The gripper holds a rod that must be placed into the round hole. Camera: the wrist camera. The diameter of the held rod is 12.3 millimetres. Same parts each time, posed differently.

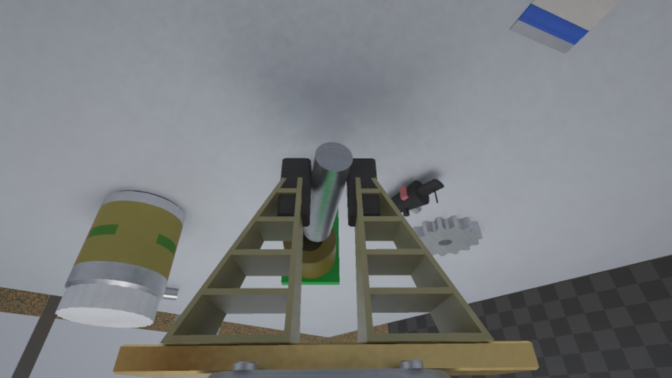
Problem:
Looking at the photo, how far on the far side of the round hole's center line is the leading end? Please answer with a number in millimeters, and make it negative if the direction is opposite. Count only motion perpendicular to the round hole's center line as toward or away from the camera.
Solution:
-1

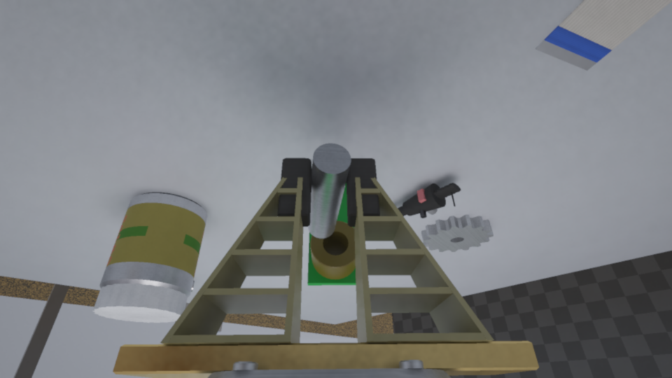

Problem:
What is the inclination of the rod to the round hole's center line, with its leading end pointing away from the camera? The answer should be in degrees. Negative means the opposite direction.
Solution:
0

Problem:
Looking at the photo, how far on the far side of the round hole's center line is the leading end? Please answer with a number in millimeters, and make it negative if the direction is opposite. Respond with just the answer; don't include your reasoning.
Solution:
0

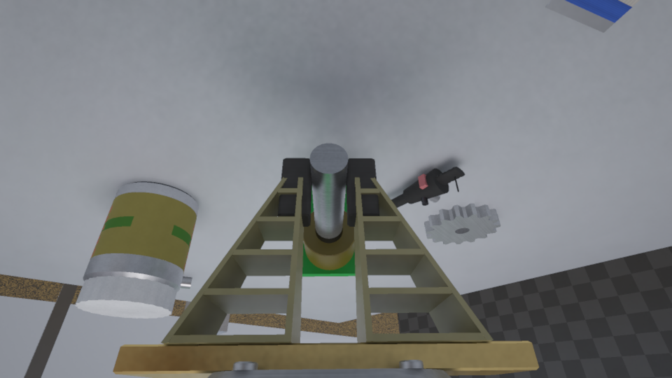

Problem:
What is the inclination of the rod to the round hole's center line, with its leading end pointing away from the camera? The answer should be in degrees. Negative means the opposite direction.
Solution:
0

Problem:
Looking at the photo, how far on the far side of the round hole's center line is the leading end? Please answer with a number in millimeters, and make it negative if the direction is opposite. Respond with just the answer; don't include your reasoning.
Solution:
0

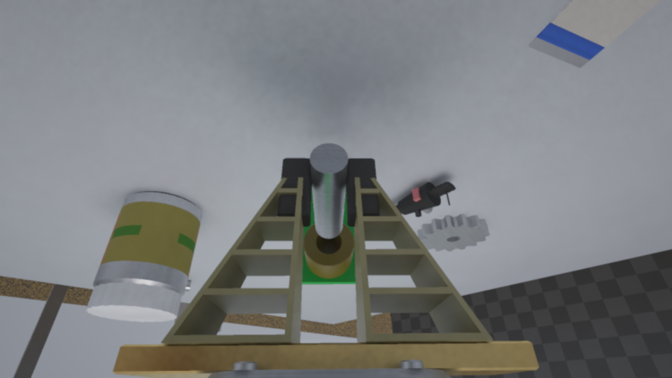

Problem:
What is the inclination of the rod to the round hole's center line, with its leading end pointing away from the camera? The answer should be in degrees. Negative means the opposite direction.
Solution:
0

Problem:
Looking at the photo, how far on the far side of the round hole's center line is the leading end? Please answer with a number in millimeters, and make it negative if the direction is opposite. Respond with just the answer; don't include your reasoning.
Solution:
0

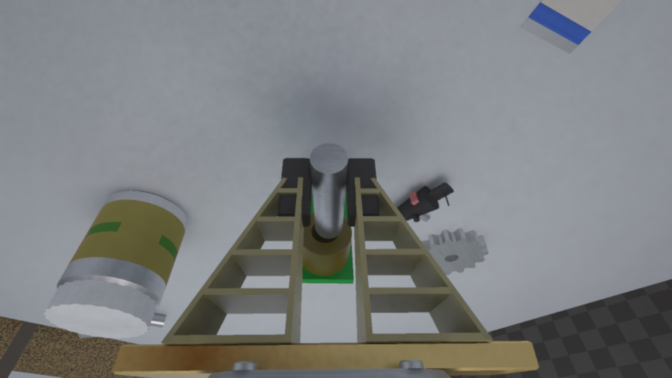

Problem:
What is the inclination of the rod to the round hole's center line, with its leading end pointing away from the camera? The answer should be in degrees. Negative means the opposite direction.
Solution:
10

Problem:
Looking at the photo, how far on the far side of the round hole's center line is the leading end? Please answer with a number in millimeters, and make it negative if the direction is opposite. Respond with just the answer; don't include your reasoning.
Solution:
-1
